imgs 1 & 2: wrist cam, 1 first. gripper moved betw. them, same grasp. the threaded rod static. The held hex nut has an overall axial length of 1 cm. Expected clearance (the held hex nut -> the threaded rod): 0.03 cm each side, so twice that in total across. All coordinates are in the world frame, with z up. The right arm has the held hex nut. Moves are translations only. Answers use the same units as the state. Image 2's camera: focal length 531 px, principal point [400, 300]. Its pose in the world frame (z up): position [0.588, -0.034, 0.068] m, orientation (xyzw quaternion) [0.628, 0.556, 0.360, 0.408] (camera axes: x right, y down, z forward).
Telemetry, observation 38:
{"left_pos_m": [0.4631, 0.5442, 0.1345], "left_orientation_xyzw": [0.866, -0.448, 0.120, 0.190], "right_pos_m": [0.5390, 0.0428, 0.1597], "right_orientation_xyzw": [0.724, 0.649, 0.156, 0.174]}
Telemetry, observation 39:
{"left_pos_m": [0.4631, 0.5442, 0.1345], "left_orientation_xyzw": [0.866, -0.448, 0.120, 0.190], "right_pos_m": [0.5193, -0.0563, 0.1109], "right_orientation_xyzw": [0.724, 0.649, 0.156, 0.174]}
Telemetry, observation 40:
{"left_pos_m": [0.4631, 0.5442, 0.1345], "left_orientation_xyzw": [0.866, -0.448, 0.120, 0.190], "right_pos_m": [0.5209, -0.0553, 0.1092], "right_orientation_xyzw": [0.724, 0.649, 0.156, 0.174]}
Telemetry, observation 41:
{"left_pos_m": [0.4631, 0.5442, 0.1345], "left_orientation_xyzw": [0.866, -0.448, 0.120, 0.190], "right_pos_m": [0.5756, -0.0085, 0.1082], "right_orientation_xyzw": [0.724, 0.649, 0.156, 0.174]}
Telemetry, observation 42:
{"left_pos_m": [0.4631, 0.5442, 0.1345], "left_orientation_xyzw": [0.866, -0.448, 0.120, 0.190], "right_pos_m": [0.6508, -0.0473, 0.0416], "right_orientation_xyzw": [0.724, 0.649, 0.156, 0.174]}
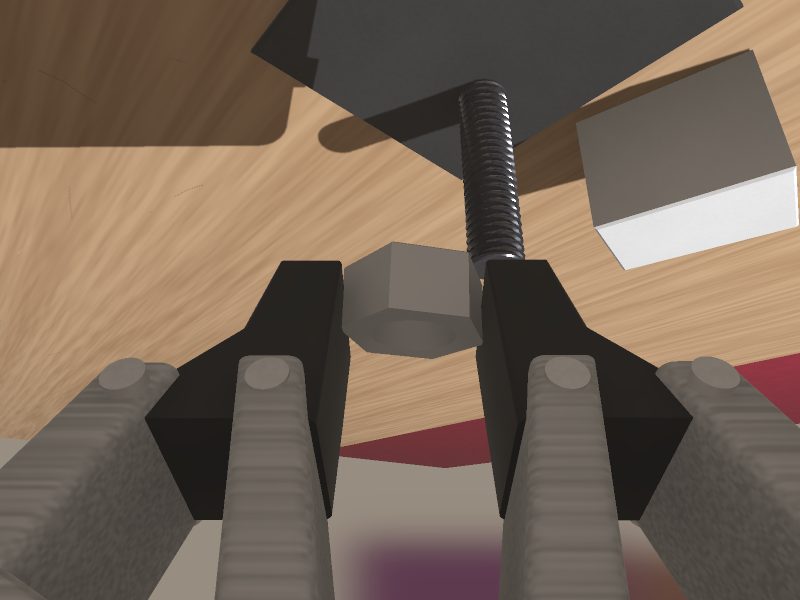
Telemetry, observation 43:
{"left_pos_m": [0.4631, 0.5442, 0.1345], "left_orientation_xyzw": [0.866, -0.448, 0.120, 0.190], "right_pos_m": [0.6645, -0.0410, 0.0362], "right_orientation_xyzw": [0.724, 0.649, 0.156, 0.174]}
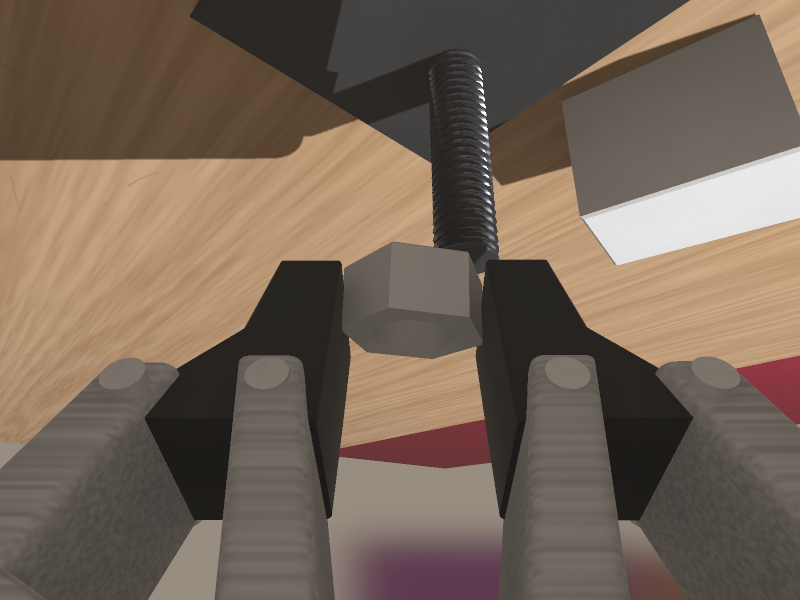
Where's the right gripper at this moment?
[0.6645, -0.0410, 0.0362]
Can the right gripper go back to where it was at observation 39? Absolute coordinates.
[0.5193, -0.0563, 0.1109]
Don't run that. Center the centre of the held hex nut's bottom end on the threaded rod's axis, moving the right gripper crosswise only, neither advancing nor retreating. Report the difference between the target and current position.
[0.0109, 0.0083, 0.0000]
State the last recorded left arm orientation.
[0.866, -0.448, 0.120, 0.190]
